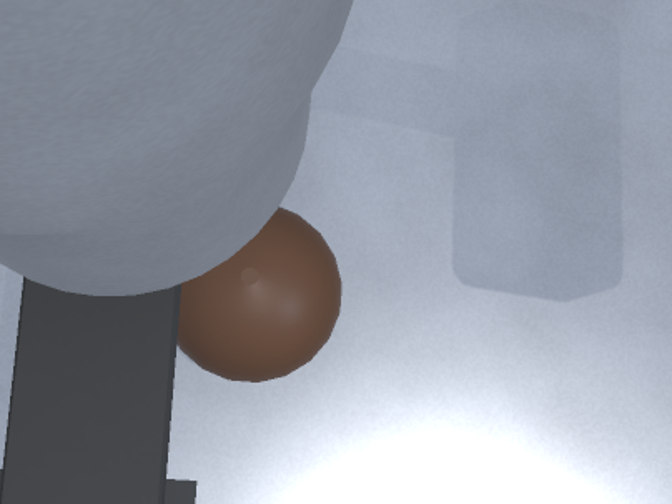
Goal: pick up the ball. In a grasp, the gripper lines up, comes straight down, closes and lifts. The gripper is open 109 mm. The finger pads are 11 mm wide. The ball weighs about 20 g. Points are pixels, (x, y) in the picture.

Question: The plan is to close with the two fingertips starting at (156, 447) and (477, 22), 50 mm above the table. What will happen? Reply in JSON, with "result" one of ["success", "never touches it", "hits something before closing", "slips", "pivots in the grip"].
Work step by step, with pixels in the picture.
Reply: Way in: clear.
Between the pads: nothing. They close 10 mm short of it.
Answer: {"result": "never touches it"}
